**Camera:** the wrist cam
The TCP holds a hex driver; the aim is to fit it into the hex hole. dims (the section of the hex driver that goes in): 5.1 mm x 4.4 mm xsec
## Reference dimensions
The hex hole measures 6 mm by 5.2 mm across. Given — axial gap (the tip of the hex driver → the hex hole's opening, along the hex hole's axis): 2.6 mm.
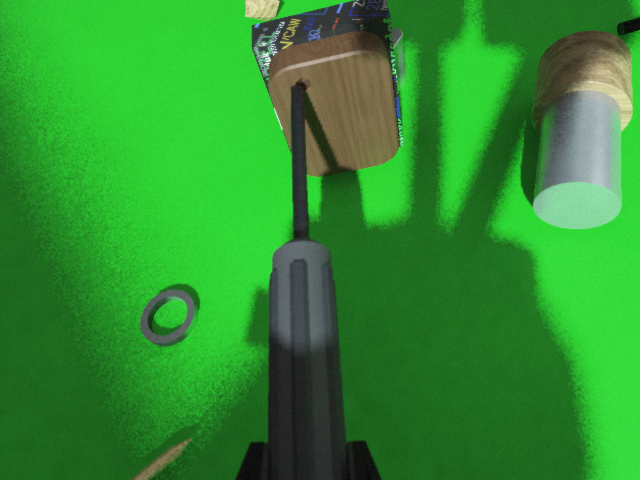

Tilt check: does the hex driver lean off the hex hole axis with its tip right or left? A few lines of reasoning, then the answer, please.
Tip at (296, 89)
50 mm back along its center line: (300, 196)
If it were straight, that would be at (304, 193)
The difference has a component of 4.9 px left
At about 3.15 px/mm, that's 4.9 / 3.15 = 1.6 mm
Its rear end leans asin(1.6 / 50) = 2° that way, so its tip points right
Answer: right
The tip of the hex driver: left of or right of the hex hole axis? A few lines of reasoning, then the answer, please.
Tip at (296, 89), hex hole at (303, 85)
Gap along the axis ≈ 2.6 mm
Pushed straight in, it lands at (296, 84)
Its miss has a component of 7.2 px left
Scale that way ≈ 2.66 px/mm
Offset = 7.2 / 2.66 = 2.7 mm
Answer: left
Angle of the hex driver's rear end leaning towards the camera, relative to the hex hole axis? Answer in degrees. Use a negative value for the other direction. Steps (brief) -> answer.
If it were straight, the hex driver would be seen about 39° from end-on
It's seen about 41° from end-on
Its rear end leans 41 - 39 = 2° farther from the camera, so its tip points closer to the camera
Answer: -2
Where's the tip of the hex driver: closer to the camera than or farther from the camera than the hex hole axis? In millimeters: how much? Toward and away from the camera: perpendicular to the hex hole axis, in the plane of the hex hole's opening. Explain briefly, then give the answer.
Tip at (296, 89), hex hole at (303, 85)
Gap along the axis ≈ 2.6 mm
Pushed straight in, it lands at (296, 84)
Its miss has a component of 1.5 px closer to the camera
Scale that way ≈ 2.17 px/mm
Offset = 1.5 / 2.17 = 0.7 mm
Answer: closer, 0.7 mm
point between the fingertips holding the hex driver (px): (308, 455)
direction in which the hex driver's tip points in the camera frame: [-0.05, -0.84, 0.54]
